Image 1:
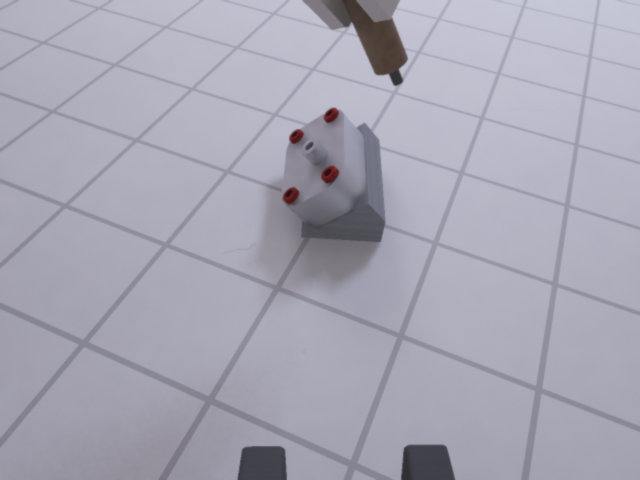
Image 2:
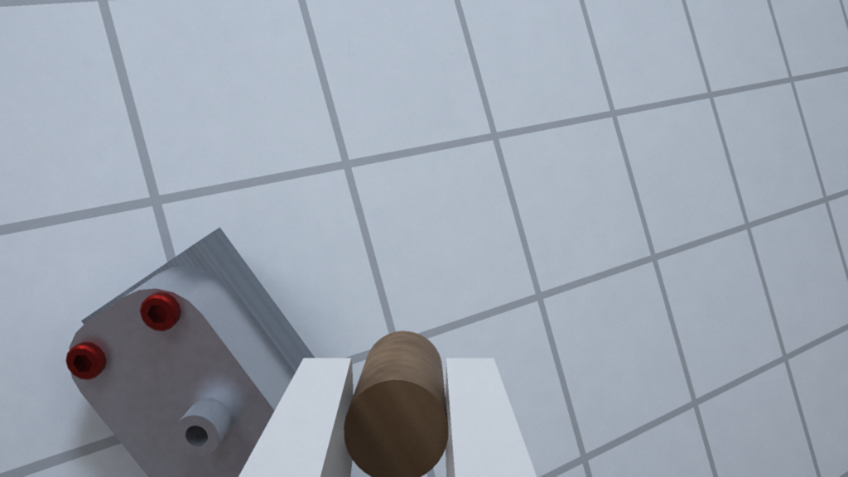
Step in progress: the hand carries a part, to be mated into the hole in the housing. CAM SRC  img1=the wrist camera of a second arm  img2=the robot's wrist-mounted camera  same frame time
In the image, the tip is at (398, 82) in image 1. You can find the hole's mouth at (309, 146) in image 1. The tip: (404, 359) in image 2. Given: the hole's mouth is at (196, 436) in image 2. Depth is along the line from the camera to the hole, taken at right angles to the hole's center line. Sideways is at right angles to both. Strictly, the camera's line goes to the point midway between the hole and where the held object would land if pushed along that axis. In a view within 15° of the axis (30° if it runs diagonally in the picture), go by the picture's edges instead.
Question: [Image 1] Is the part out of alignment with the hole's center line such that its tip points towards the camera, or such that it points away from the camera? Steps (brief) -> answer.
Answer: Tip at (398, 82)
20 mm back along its center line: (373, 23)
If it were straight, that would be at (362, 33)
The difference has a component of 1.1 px away from the camera
At about 1.45 px/mm, that's 1.1 / 1.45 = 0.8 mm
Its rear end leans asin(0.8 / 20) = 2° that way, so its tip points towards the camera
Final answer: Towards

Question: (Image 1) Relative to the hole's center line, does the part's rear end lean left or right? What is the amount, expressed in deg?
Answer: 12 deg right

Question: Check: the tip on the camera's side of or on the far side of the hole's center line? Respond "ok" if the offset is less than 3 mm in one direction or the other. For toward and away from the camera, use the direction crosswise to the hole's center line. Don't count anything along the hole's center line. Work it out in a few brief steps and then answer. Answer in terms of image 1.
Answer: Image 1: tip at (398, 82), hole at (309, 146)
Image 2: tip at (404, 359), hole at (196, 436)
Let g be the gap along the axis, d the offset away from image 1's camera, and s the offset to the right in image 1
s ≈ 35.6 mm
In image 1 it looks -5.3 mm out along the axis: 0.88 g + 0.47 d - 0.05 s = -5.3
In image 2 it looks 17.9 mm across the axis (right is positive): -1.0 d - 0.04 s = 17.9
Solving: g = 6.3 mm, d = -19.3 mm
Final answer: Camera's side

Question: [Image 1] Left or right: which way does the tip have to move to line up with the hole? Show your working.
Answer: Tip at (398, 82), hole at (309, 146)
Gap along the axis ≈ 6.4 mm
Pushed straight in, it lands at (408, 97)
Its miss has a component of 107.3 px right
Scale that way ≈ 3.01 px/mm
Offset = 107.3 / 3.01 = 35.6 mm
Final answer: Left

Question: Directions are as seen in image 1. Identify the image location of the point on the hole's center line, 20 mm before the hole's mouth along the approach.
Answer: (272, 107)

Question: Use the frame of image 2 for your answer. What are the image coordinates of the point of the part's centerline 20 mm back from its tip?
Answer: (400, 395)

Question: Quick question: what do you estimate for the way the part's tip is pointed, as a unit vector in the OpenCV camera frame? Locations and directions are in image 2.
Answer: [0.00, -0.06, 1.00]

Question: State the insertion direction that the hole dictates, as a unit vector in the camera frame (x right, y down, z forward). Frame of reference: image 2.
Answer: [0.09, -0.25, 0.96]

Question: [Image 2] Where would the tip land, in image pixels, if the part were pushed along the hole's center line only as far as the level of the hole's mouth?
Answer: (409, 342)
